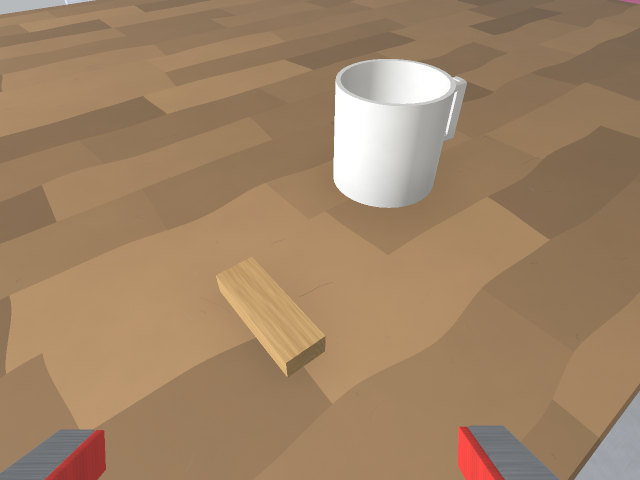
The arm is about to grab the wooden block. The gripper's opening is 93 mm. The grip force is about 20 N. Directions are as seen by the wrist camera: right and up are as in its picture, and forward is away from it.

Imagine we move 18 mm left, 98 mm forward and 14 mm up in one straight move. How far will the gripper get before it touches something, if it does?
All the way
